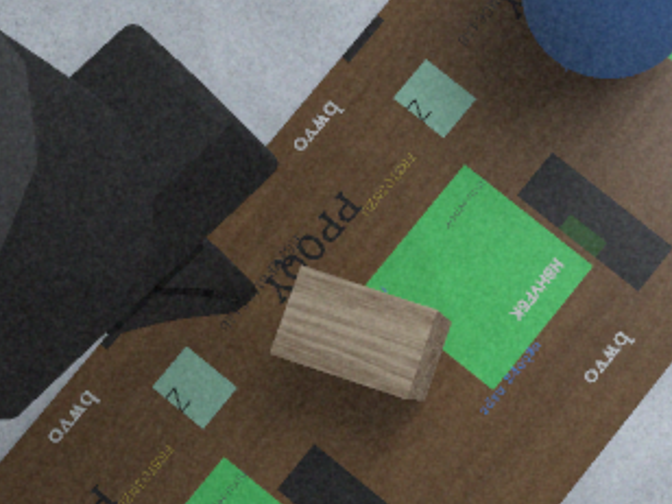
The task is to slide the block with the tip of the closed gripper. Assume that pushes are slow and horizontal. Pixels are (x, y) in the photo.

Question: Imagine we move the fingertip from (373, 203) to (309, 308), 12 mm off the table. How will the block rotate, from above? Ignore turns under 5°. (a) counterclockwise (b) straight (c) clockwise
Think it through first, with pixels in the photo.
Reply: In the photo, it goes mostly down.
The center of mass is at (367, 336). Projected to the push's height, it's at (372, 339).
The push's line passes left of the center of mass.
Pushing down, left of the center of mass, turns it counterclockwise.
Answer: a
